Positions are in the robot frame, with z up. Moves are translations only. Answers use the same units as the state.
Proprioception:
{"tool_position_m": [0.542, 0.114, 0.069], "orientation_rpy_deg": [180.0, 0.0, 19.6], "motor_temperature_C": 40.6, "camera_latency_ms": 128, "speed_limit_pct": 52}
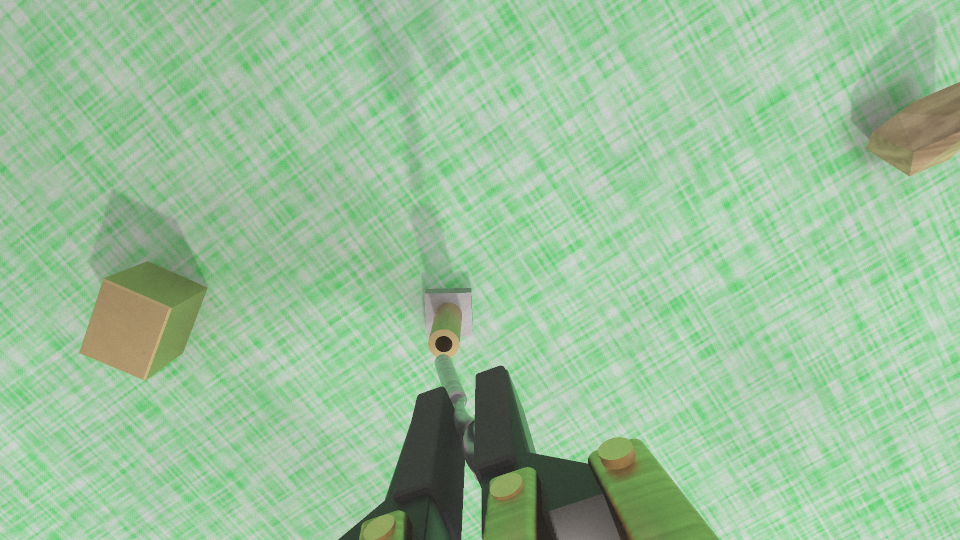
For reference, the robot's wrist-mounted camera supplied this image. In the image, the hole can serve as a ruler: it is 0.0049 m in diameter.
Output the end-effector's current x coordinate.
0.542
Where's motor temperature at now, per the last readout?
40.6 C
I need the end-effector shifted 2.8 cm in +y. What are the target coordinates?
[0.542, 0.142, 0.069]
